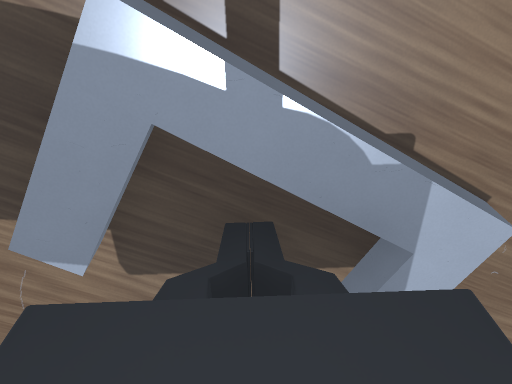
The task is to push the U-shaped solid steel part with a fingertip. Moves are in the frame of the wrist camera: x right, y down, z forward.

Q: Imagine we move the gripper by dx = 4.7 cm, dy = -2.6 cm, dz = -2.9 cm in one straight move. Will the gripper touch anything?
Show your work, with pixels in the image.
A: Path of the gripper's tip: (249, 247) to (406, 175)
Height above the table: 1.0 cm to 2.5 cm
After 1.9 cm, a finger hits the U-shaped solid steel part at (321, 207).
Answer: Yes.
